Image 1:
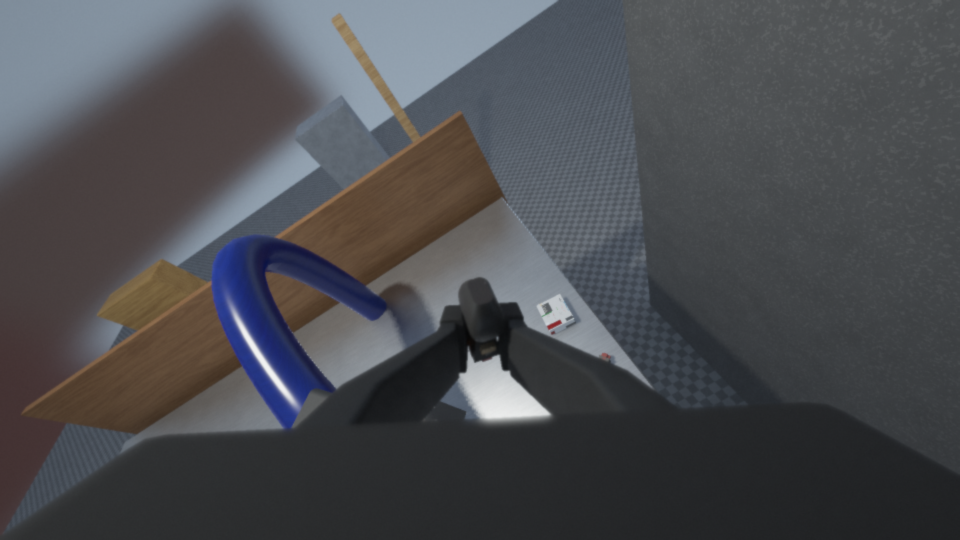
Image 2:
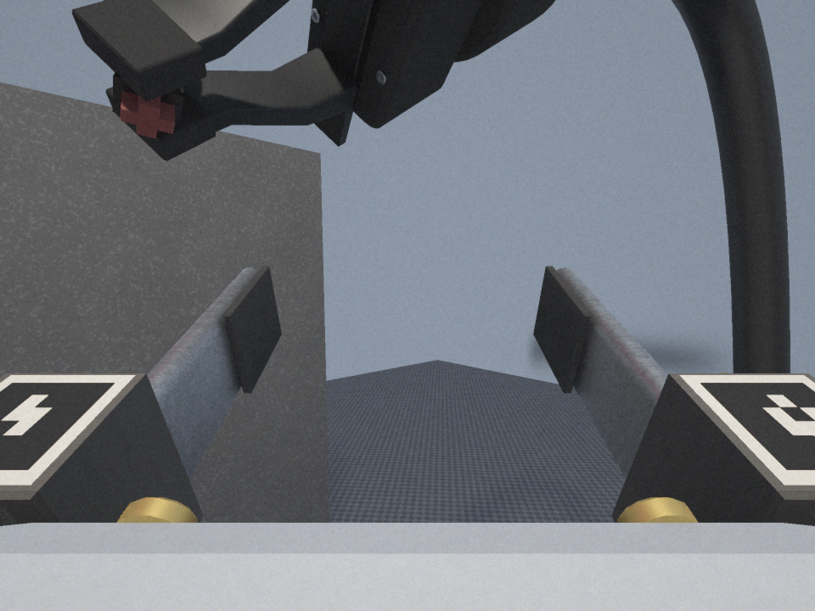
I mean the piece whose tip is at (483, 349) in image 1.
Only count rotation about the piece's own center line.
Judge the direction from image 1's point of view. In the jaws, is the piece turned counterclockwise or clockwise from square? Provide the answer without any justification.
counterclockwise

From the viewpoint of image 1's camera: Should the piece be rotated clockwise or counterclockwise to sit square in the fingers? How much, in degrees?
clockwise, 16 degrees
